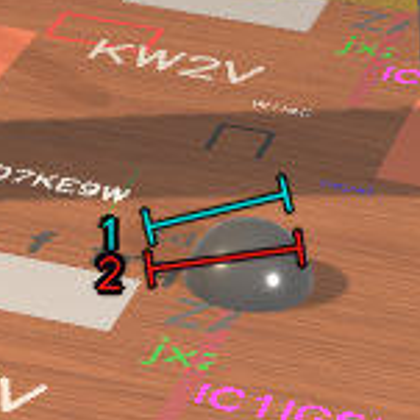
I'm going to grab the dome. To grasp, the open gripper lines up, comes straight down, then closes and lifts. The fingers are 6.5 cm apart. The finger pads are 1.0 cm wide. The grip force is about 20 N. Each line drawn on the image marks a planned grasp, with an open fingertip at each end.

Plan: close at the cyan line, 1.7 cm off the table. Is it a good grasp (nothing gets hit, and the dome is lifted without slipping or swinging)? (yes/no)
no
